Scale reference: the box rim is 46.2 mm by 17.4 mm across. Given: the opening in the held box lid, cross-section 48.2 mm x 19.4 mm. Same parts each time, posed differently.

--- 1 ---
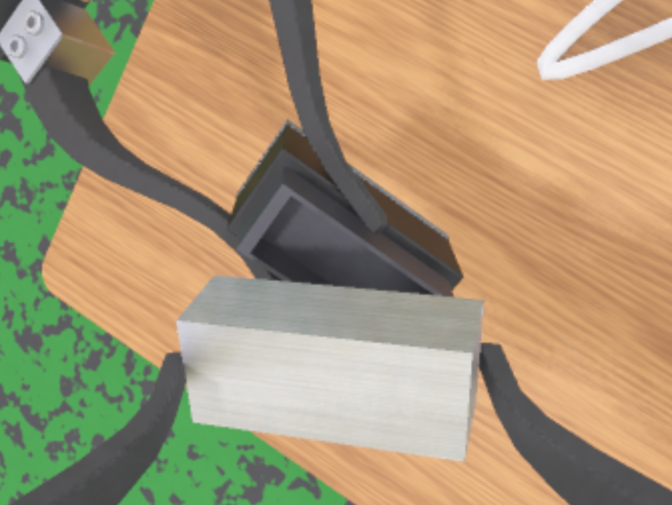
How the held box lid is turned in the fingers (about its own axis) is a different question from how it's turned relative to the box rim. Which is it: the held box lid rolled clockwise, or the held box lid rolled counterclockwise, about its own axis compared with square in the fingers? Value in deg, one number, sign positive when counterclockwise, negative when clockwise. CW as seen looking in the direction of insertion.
0.7
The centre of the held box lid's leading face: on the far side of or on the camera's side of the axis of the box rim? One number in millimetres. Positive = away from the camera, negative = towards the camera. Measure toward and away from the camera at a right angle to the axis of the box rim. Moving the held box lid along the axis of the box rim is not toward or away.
3
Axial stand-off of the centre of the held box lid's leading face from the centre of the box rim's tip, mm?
22 mm

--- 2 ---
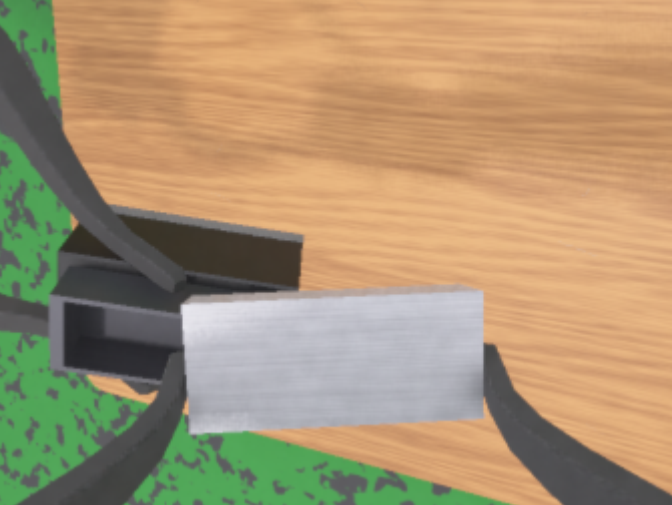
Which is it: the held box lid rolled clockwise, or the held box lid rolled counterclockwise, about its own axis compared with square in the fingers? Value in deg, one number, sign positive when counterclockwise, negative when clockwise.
0.6
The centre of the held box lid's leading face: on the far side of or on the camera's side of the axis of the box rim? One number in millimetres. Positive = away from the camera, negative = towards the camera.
-11
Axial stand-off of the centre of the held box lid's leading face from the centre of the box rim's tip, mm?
6 mm

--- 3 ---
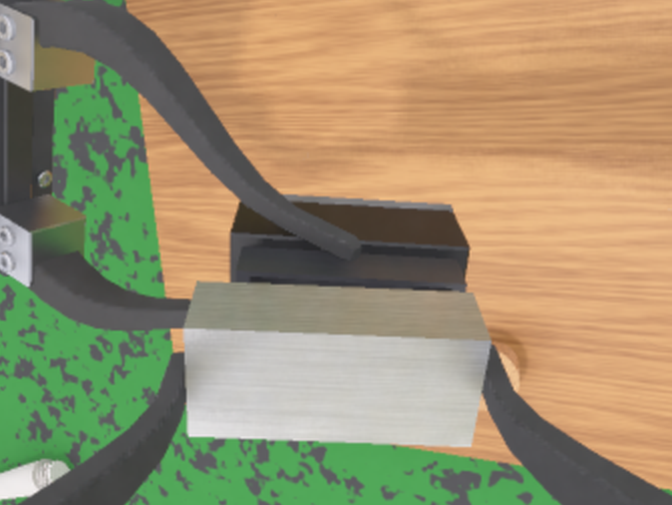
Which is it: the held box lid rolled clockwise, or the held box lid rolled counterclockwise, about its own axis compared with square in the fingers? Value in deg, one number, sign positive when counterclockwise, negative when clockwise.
-4.8
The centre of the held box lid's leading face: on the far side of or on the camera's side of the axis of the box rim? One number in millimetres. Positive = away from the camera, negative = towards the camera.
0
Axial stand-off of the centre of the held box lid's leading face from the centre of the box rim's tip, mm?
10 mm

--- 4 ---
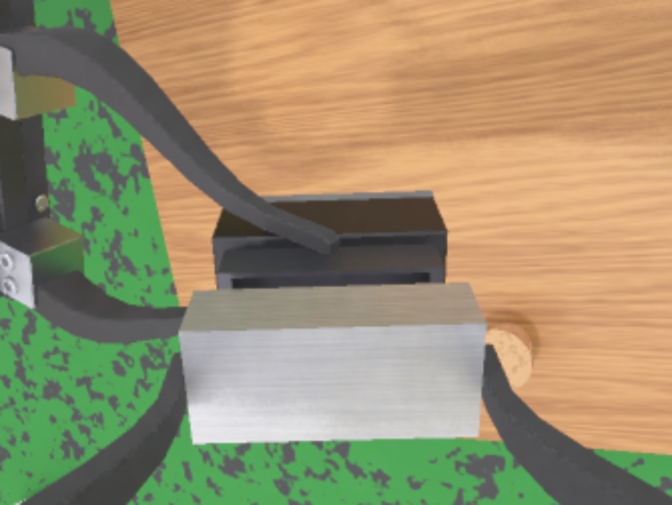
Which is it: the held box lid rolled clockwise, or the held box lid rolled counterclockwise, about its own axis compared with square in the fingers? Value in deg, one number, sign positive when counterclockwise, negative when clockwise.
0.0
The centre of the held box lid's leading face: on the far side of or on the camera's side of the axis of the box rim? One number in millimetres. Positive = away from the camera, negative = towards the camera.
0
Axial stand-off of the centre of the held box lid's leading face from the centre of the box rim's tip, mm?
14 mm

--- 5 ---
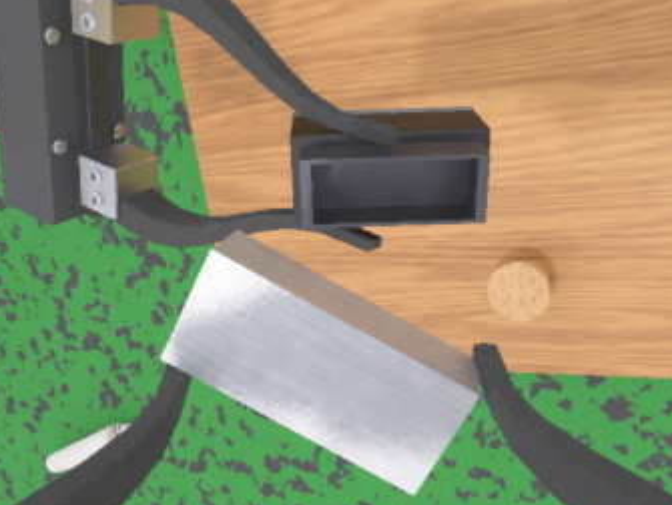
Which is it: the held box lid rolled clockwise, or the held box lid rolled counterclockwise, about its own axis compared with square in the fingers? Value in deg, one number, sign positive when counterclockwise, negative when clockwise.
-29.0
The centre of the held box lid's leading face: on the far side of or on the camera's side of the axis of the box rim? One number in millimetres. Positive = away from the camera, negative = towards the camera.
11
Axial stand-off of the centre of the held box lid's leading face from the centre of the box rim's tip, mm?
56 mm

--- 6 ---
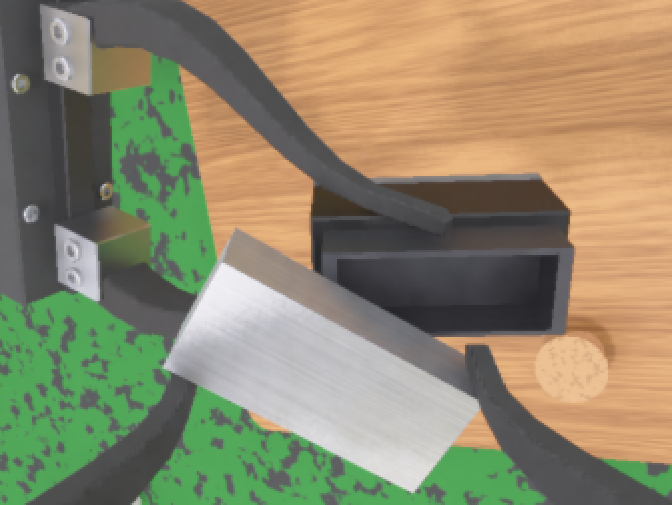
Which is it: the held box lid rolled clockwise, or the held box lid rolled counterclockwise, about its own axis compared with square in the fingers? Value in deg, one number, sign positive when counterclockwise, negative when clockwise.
-31.9
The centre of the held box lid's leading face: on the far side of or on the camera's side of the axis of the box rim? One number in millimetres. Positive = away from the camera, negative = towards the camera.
6
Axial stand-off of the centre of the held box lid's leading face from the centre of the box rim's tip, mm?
1 mm
